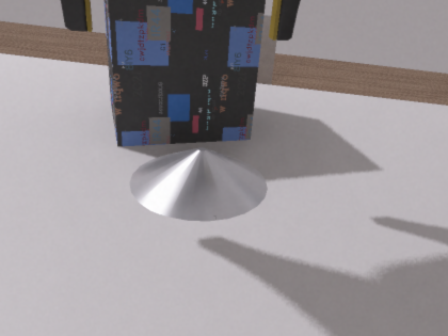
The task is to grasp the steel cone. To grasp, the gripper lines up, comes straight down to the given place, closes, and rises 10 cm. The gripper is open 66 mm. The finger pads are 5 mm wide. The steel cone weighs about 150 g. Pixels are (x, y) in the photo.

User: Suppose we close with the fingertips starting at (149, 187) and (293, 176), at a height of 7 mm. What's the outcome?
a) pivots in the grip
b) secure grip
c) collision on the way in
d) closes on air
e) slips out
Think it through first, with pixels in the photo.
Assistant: Way in: clear.
The fingers overlap it by 4 mm from their tips.
They meet a corner or a slope.
That's too steep for friction to hold.
Answer: e
